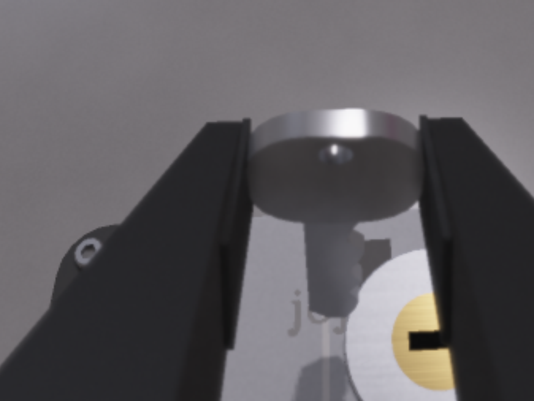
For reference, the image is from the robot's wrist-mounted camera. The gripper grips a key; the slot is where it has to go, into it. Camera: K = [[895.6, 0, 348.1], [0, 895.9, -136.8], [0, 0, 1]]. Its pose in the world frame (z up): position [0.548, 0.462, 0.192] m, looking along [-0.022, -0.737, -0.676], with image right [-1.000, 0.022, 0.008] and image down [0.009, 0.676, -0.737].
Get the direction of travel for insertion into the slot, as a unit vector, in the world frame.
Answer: [-0.08, 0.00, -1.00]

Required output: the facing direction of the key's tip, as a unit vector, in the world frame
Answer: [0.00, 0.00, -1.00]
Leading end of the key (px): (337, 309)
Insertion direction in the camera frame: [0.07, 0.73, 0.68]
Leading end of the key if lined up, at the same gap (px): (437, 319)

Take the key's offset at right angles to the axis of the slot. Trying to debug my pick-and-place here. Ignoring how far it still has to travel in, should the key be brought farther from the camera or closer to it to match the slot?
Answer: Closer

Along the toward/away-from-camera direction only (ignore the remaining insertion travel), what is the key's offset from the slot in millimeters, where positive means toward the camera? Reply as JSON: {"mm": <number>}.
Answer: {"mm": -2.8}

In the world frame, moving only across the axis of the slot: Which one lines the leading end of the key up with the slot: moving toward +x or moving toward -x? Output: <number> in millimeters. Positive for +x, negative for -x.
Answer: -15.2
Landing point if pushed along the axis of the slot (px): (341, 330)
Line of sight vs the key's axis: 21 degrees
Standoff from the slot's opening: 8.3 mm
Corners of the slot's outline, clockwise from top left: (407, 331), (465, 328), (467, 348), (409, 351)
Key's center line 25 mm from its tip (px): (336, 235)

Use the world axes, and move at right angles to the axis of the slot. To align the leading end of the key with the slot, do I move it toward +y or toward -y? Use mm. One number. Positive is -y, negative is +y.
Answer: -2.1

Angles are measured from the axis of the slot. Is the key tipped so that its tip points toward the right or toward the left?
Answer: Its tip points toward the left.

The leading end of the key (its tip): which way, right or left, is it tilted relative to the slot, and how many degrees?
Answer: Left, 4°
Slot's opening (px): (437, 339)
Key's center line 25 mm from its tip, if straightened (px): (323, 236)
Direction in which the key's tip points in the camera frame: [0.00, 0.74, 0.68]
